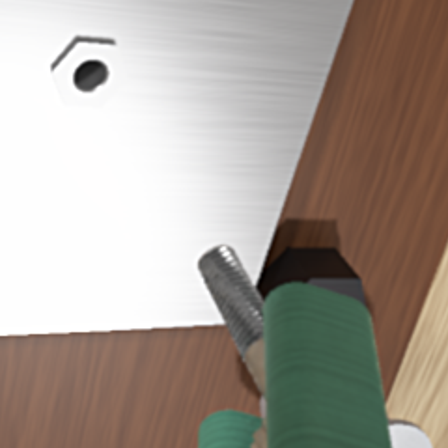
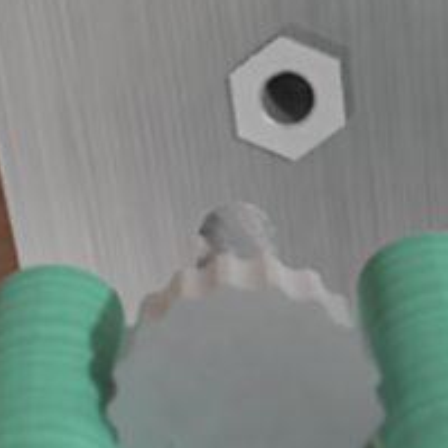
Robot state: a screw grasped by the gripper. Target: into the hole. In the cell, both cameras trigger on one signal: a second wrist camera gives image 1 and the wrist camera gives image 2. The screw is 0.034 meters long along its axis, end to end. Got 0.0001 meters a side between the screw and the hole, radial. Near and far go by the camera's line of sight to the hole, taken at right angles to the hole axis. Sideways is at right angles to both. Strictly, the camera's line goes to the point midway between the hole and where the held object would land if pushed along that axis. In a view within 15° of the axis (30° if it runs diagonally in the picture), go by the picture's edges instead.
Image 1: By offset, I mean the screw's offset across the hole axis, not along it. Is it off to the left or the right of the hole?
right
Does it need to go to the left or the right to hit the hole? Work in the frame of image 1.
left
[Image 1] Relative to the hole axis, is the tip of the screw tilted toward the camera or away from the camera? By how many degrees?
Toward, 6°
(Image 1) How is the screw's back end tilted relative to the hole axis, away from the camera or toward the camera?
Away
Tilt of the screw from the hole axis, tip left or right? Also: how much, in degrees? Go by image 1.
Right, 4°
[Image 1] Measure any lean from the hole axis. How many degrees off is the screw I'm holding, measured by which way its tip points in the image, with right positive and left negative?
4°
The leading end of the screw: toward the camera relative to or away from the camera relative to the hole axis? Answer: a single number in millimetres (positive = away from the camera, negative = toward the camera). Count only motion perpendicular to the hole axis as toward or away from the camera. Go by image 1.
0.8
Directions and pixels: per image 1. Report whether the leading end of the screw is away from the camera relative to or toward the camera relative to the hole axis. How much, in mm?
Away, 0.8 mm
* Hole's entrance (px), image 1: [90, 76]
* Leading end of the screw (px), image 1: [215, 259]
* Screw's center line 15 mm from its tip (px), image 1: [259, 340]
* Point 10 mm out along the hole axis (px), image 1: [107, 102]
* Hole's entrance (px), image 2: [287, 99]
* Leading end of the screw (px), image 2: [236, 238]
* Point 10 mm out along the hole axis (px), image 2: [281, 118]
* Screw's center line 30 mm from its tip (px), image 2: [244, 386]
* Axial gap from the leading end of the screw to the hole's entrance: 55.8 mm
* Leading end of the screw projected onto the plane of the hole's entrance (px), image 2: [287, 90]
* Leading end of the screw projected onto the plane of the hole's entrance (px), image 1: [96, 77]
